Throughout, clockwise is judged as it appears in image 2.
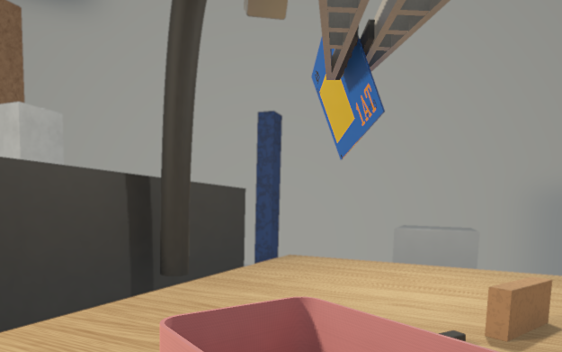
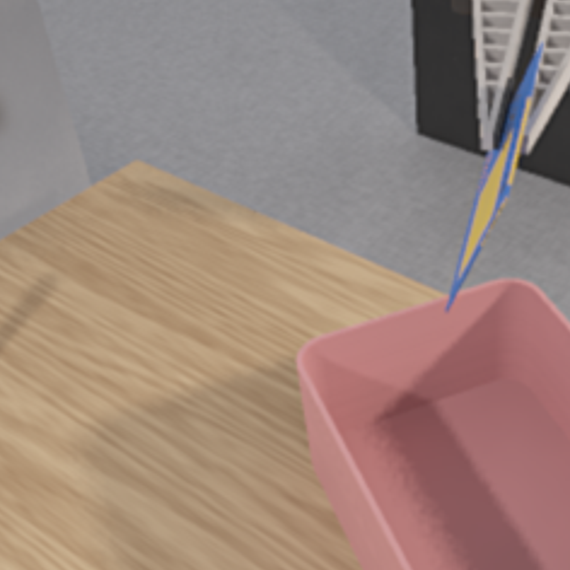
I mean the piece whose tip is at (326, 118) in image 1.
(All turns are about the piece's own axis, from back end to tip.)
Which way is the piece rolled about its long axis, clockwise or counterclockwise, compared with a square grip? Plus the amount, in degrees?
21° clockwise
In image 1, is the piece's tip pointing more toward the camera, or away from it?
Away
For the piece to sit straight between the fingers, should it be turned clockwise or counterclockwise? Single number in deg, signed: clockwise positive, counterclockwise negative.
-21
